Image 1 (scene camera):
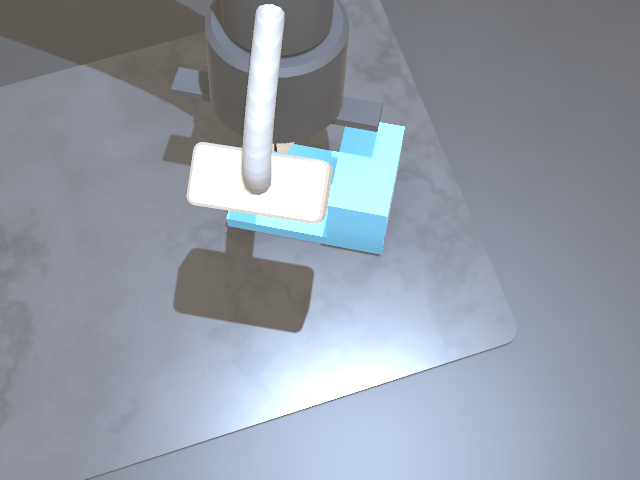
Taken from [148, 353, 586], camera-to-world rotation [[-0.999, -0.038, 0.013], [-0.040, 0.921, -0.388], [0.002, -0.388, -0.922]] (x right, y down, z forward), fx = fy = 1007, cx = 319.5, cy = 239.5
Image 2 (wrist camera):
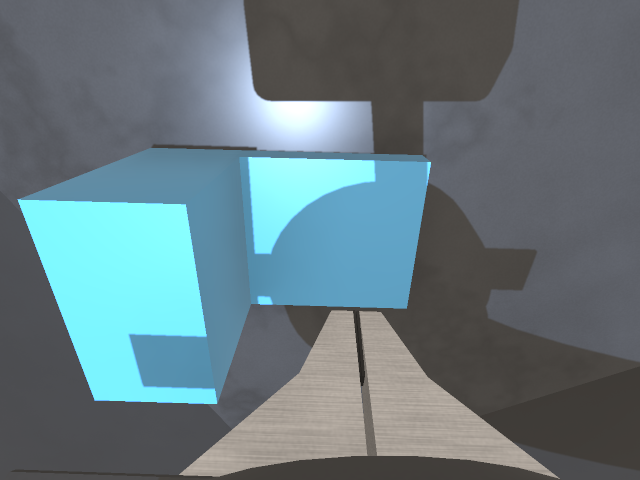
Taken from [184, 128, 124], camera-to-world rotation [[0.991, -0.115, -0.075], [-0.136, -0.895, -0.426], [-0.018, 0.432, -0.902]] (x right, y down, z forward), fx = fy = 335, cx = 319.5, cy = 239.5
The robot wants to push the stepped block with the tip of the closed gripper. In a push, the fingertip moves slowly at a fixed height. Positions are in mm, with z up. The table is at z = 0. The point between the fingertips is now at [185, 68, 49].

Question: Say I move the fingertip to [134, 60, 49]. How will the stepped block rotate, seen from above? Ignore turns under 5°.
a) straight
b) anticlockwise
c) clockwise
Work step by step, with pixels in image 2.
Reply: The push goes from [355, 315] to [190, 353].
In image 2, it goes mostly left.
The center of mass is at [225, 252]. Projected to the push's height, it's at [199, 295].
The push's line passes below the center of mass.
Pushing left, below the center of mass, turns it clockwise.
Answer: c
